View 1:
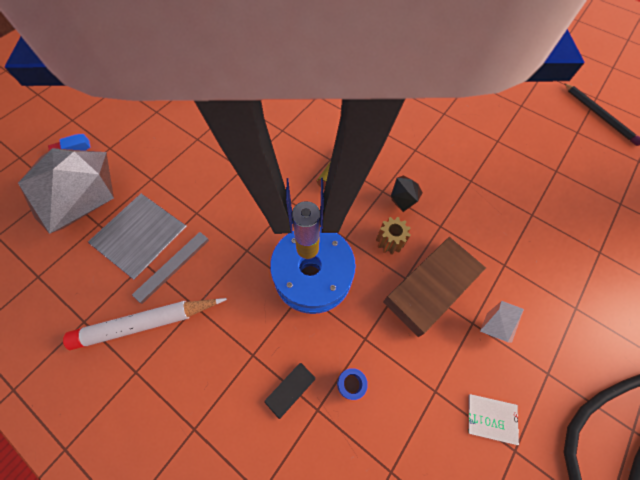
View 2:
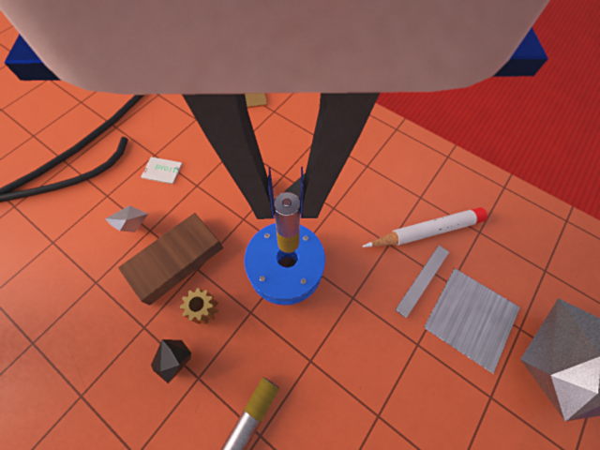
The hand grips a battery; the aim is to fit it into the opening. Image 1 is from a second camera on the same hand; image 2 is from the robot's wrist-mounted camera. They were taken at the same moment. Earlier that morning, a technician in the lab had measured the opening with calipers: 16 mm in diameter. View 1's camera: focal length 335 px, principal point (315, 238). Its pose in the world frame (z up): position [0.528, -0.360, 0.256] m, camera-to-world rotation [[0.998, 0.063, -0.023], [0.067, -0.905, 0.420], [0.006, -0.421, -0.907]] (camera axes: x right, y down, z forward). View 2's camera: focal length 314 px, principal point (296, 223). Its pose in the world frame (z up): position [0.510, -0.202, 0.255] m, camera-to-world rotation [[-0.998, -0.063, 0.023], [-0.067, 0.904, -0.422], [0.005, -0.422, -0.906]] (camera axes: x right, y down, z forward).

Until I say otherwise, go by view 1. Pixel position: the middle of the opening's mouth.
(310, 264)
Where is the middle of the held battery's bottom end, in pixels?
(307, 248)
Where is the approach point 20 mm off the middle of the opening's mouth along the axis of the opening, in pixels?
(309, 254)
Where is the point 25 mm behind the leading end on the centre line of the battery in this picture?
(306, 233)
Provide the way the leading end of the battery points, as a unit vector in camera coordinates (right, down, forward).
[-0.01, 0.37, 0.93]
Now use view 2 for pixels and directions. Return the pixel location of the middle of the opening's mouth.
(287, 257)
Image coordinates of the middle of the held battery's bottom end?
(288, 243)
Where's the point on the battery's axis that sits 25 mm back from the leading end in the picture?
(287, 225)
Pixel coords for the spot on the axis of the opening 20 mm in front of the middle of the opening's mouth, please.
(286, 247)
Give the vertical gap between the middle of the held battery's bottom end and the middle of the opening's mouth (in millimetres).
29.4 mm
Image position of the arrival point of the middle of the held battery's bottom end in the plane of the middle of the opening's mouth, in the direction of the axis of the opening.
(289, 257)
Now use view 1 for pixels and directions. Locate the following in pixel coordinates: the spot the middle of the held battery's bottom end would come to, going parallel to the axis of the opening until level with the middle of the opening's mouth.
(308, 264)
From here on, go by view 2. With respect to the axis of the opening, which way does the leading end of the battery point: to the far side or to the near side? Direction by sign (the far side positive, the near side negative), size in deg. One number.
-3
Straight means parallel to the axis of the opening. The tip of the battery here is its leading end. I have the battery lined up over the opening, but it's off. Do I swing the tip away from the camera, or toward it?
Away from the camera.
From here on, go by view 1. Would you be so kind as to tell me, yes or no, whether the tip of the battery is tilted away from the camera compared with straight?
Yes
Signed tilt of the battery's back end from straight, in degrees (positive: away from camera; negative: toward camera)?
-3°
